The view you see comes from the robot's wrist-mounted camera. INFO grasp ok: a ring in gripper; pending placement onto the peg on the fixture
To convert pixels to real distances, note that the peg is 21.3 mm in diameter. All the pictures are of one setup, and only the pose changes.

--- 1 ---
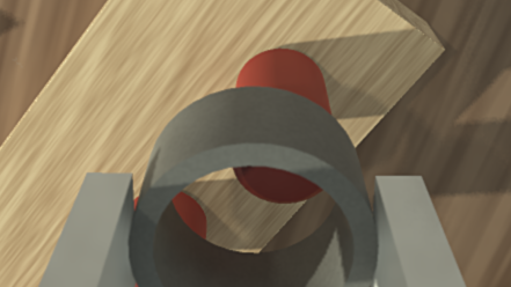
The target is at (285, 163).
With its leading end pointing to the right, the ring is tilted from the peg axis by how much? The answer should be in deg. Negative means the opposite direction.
0.0
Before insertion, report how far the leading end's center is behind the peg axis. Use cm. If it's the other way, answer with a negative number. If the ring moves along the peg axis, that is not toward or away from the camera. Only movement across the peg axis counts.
+0.2

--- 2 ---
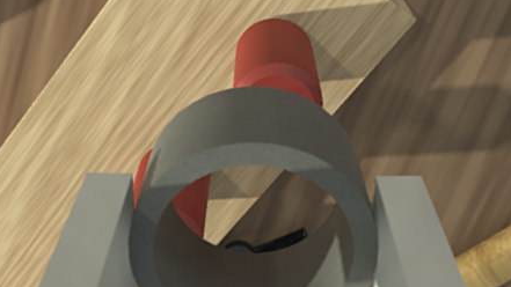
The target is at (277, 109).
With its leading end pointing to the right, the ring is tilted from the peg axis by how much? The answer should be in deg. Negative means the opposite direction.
0.0
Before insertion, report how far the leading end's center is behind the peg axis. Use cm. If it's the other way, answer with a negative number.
0.0

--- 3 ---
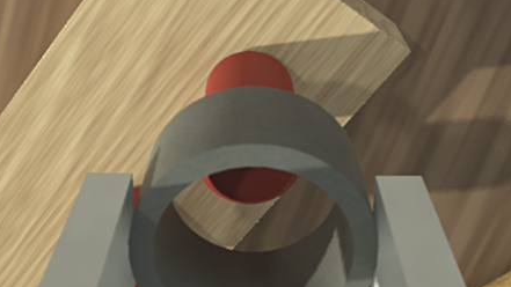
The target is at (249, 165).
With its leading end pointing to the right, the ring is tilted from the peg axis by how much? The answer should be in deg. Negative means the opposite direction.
+0.3
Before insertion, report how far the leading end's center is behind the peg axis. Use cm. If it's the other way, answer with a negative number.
0.0

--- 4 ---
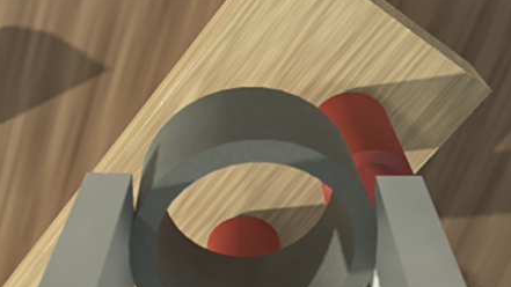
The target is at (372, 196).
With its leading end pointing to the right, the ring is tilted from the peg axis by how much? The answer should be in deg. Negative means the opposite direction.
-2.6
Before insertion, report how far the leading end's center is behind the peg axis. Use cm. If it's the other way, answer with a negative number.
-2.2

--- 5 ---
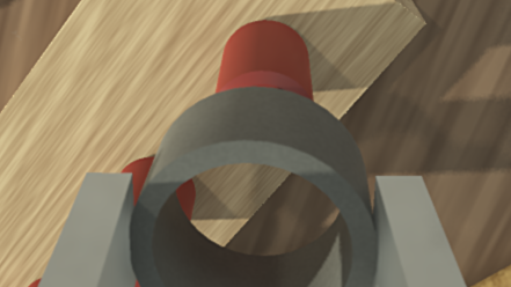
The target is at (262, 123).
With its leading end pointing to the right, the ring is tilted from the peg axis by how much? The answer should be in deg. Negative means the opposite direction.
+2.3
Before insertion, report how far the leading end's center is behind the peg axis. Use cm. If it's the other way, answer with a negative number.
+0.7

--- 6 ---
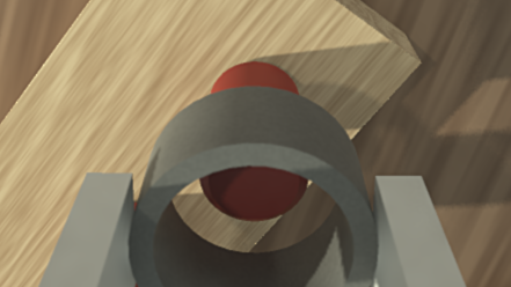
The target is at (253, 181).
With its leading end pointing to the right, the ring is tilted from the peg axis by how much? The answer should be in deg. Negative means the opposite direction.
0.0
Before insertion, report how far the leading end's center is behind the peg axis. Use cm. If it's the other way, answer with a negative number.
0.0

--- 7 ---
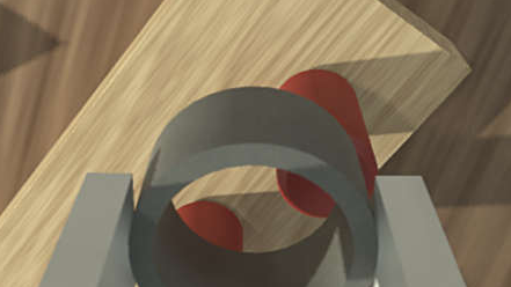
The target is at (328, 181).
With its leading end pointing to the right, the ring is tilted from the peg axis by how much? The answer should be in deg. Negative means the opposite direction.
0.0
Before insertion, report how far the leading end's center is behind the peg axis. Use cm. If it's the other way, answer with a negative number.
-0.8

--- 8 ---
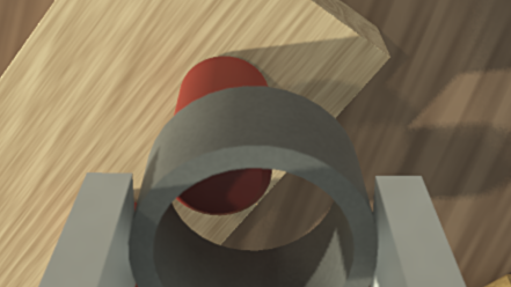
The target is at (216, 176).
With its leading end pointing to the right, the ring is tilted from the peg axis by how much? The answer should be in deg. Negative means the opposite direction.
-0.8
